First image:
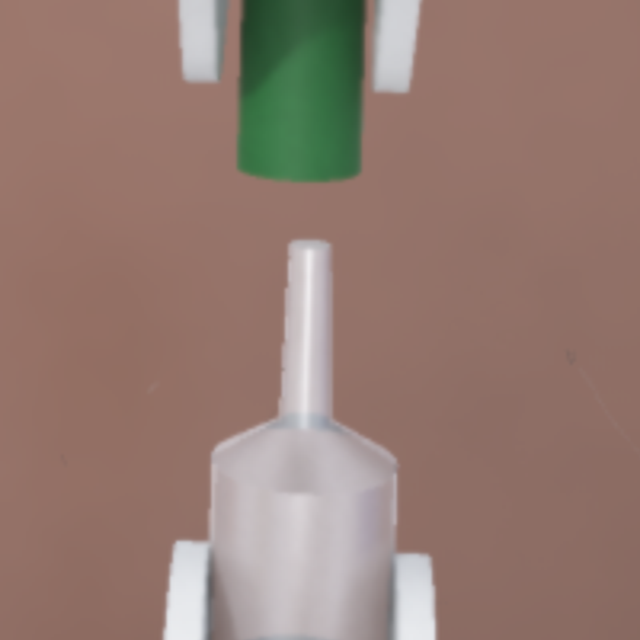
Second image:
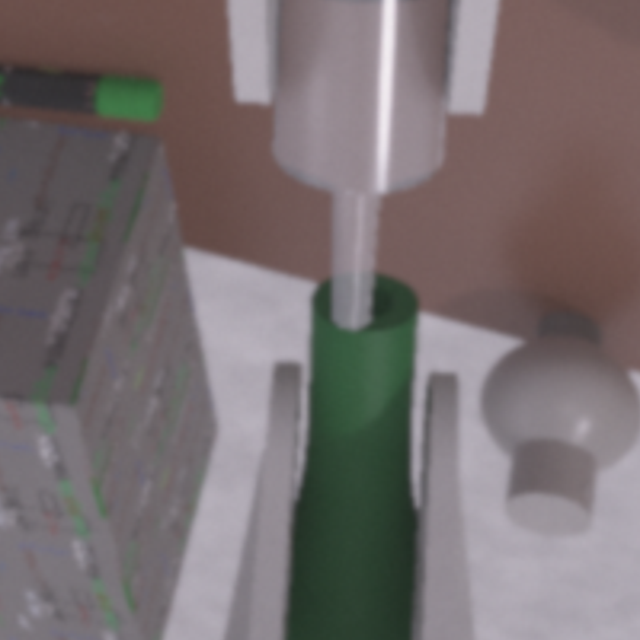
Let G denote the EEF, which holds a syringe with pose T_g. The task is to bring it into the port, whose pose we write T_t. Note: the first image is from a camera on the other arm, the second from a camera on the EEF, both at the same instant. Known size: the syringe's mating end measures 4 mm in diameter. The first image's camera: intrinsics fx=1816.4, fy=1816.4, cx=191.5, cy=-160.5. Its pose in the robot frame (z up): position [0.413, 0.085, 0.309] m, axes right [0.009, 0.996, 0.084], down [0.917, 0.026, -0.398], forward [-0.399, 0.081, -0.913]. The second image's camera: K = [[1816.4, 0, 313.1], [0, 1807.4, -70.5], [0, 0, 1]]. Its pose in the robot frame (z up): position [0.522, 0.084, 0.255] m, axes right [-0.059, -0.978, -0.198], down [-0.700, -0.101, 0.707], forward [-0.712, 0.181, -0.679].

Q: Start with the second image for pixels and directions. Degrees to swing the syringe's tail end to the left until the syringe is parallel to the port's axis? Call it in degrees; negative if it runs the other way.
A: 0.0

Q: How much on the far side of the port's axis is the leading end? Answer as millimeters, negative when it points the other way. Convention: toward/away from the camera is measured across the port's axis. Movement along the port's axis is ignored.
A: -9.0

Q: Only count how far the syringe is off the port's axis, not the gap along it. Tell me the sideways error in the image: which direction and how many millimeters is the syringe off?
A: Left, 1.2 mm
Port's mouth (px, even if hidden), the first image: [298, 169]
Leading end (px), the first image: [310, 244]
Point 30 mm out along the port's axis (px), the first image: [288, 538]
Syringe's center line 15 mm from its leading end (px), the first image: [305, 441]
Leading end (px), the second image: [351, 318]
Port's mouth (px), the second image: [365, 300]
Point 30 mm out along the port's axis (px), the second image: [379, 3]
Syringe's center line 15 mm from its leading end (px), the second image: [357, 166]
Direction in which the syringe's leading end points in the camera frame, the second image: [-0.03, 0.93, 0.36]
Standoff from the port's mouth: 3.9 mm
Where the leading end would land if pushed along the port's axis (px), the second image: [349, 356]
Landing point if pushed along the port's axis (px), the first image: [312, 193]
